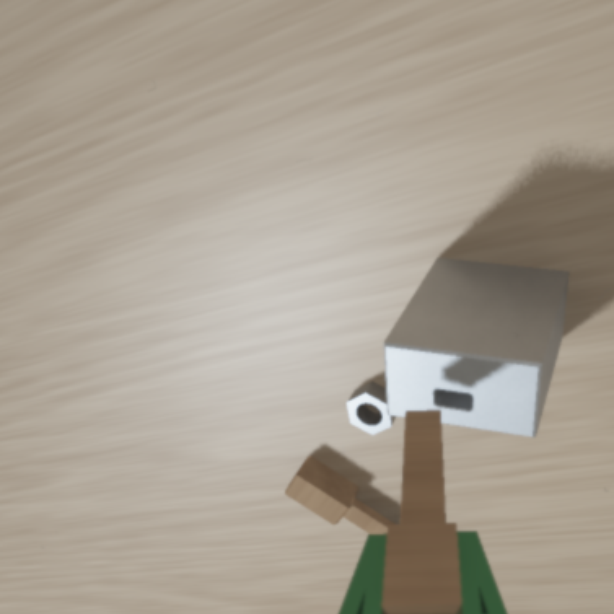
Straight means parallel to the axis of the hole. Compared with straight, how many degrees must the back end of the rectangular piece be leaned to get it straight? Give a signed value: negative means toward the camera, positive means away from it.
+14°

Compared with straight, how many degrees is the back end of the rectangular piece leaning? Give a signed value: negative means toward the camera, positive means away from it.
-14°

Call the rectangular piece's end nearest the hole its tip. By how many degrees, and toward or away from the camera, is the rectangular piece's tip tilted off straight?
14 degrees, away from the camera.

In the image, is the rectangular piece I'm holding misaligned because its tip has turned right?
No

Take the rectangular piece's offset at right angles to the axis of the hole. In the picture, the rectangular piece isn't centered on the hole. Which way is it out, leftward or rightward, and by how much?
Leftward, 5 mm

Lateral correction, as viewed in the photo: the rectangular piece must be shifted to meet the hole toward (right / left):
Right
